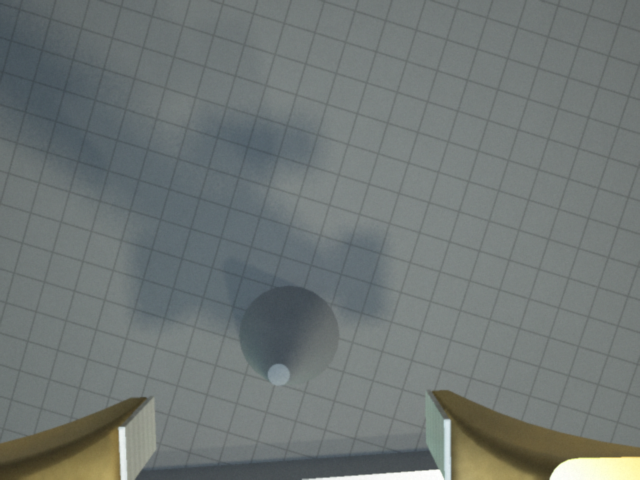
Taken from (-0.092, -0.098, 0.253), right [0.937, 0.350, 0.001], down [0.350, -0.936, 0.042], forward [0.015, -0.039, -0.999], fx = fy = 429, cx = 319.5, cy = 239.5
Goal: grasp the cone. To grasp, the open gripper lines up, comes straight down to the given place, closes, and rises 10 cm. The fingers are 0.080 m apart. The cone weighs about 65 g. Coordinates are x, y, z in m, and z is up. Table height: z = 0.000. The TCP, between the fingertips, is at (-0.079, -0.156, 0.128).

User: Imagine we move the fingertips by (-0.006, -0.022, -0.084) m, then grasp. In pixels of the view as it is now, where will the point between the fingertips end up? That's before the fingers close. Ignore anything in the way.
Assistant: (276, 378)

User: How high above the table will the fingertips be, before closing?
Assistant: 0.043 m

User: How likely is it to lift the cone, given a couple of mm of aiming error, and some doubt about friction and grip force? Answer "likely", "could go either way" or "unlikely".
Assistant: could go either way

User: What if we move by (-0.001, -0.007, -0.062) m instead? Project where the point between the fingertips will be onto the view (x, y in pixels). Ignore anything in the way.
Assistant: (293, 368)

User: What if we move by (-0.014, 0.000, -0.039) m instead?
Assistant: (264, 359)
